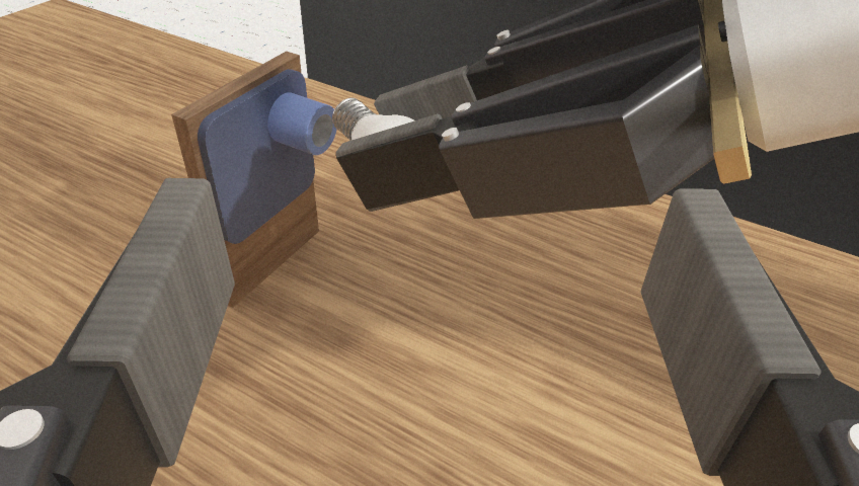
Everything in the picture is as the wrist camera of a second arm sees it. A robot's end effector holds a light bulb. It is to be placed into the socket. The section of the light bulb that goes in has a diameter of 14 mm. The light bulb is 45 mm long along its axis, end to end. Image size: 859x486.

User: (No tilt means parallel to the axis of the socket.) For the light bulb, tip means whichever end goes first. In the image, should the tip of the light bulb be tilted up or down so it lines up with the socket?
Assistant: down
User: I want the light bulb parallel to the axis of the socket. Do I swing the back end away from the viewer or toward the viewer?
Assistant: away
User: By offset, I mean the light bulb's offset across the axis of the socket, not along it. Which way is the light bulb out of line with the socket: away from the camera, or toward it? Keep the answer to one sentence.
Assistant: It is out of line toward the camera.
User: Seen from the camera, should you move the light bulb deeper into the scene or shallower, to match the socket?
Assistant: Deeper
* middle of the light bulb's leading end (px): (346, 113)
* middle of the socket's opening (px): (322, 130)
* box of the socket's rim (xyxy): [312, 114, 332, 146]
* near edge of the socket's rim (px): (313, 127)
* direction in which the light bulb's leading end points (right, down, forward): [-0.62, -0.59, 0.51]
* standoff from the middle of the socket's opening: 26.0 mm
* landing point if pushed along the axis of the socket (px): (292, 95)
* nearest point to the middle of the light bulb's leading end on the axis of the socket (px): (372, 147)
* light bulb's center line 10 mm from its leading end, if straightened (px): (368, 120)
